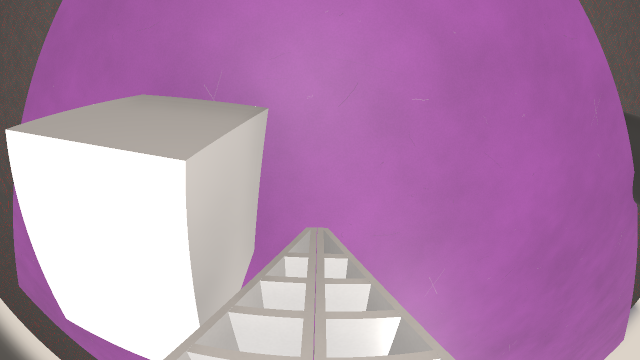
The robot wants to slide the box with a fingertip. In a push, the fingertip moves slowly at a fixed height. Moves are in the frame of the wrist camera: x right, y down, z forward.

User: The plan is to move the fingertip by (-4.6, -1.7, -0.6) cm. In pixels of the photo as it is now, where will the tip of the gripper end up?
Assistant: (192, 195)

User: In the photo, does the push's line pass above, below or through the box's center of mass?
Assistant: Above it

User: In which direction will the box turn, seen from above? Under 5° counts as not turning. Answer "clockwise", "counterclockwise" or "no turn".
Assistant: counterclockwise
